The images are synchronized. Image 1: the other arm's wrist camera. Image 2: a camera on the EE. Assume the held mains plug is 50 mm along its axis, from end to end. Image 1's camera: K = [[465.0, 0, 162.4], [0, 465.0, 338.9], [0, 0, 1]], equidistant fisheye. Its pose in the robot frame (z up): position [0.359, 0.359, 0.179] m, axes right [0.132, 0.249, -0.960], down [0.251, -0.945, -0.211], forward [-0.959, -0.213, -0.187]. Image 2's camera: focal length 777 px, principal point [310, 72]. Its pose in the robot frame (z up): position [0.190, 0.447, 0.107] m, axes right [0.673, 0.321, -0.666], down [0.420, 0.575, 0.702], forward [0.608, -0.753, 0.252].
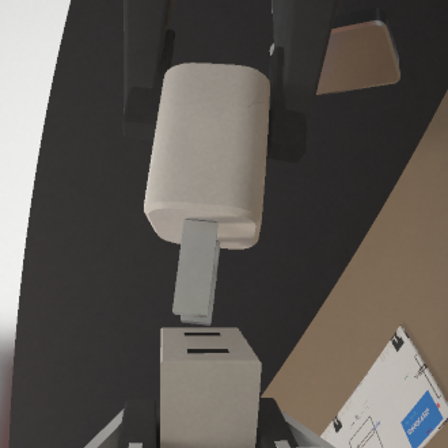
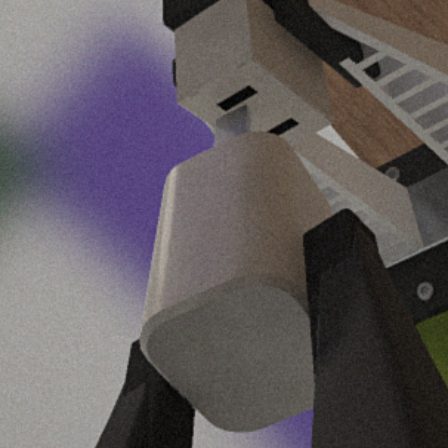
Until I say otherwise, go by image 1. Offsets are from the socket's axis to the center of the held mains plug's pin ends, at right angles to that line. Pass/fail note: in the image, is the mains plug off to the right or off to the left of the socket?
Off to the left

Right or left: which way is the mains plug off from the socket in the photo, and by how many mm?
Left, 2.4 mm

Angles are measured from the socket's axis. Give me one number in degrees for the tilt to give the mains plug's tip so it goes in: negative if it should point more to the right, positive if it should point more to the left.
-5.9°

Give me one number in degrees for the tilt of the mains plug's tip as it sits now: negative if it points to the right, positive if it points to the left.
+5.9°

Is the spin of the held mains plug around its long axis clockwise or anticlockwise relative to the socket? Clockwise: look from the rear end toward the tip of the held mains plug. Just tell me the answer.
Clockwise

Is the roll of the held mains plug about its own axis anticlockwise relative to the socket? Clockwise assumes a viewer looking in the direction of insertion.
No

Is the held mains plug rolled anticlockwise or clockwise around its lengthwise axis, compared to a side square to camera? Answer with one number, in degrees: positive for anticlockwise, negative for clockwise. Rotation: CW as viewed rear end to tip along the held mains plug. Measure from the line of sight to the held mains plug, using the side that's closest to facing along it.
-5.5

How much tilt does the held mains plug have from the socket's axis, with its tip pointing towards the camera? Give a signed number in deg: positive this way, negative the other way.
18.5

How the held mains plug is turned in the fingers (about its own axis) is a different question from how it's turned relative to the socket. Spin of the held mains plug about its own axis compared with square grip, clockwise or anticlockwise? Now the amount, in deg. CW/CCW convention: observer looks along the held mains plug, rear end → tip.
Clockwise, 9.7 deg
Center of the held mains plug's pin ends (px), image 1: [192, 320]
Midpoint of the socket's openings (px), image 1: [205, 342]
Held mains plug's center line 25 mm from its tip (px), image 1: [207, 198]
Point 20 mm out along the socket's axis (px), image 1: [206, 238]
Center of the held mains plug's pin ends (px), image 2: [251, 139]
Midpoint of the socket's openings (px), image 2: [259, 114]
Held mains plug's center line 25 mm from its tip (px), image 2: [250, 229]
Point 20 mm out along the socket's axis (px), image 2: [270, 206]
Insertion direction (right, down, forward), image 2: [-0.14, -0.73, 0.67]
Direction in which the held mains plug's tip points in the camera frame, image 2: [-0.06, -0.48, 0.87]
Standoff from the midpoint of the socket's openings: 4.4 mm
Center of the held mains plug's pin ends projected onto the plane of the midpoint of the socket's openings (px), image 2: [249, 120]
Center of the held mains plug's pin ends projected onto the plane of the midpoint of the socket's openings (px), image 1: [192, 342]

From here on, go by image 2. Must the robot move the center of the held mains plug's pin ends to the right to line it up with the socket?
Yes
